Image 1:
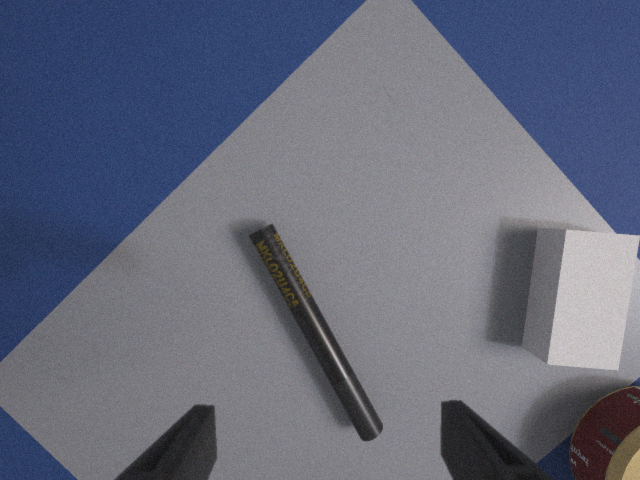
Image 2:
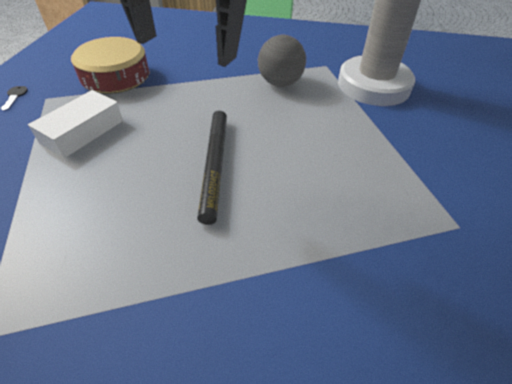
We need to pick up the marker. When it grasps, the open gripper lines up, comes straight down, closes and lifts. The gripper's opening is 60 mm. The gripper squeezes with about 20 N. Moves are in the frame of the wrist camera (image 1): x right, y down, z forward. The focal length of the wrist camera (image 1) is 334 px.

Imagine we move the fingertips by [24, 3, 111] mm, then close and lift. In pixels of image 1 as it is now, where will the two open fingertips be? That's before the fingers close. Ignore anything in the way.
[313, 331] and [413, 329]

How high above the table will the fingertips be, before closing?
7 mm

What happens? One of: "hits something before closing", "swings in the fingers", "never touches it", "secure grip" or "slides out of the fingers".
hits something before closing

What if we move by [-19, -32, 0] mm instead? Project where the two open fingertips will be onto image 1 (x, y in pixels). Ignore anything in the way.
[144, 312] and [367, 308]
